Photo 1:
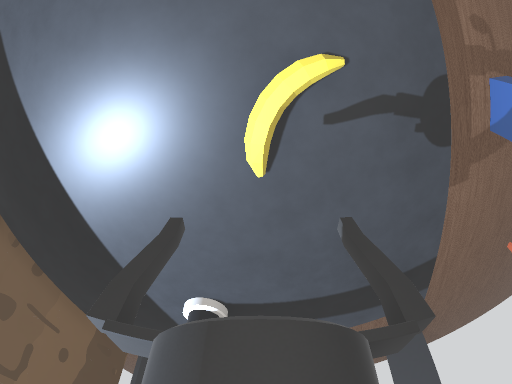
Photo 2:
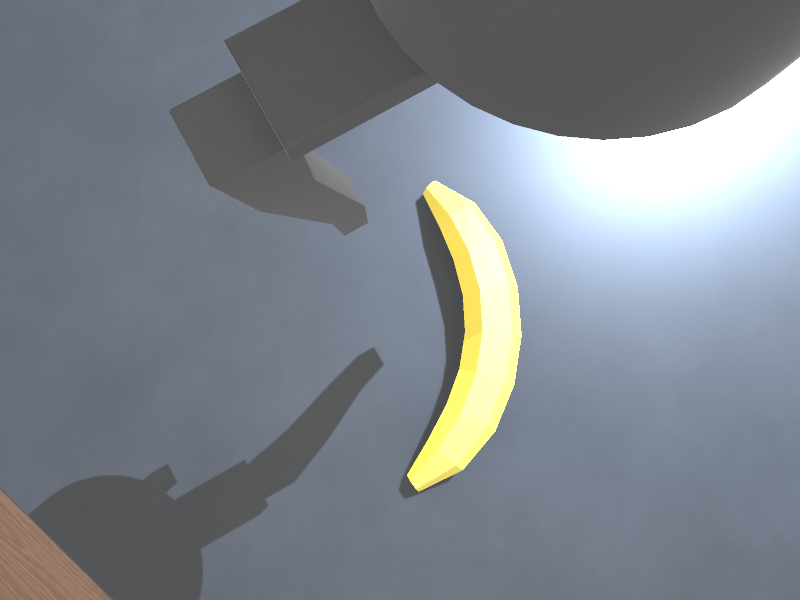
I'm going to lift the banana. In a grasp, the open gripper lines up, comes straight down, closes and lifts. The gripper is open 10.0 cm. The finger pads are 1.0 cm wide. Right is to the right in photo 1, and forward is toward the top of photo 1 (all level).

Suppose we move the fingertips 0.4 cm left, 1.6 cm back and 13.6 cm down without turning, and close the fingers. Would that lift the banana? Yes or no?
Yes

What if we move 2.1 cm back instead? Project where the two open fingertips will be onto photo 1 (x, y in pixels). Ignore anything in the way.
(189, 247) and (332, 247)

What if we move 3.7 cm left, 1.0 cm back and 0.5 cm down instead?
(140, 227) and (280, 230)

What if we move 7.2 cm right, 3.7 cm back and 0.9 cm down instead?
(289, 255) and (403, 248)

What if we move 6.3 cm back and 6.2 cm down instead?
(210, 236) and (310, 236)

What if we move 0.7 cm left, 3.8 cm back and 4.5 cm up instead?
(168, 312) and (330, 315)

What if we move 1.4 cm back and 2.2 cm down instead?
(194, 220) and (327, 220)

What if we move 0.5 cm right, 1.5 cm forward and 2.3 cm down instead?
(196, 185) and (339, 185)

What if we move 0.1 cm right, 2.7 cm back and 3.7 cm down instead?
(202, 223) and (322, 222)
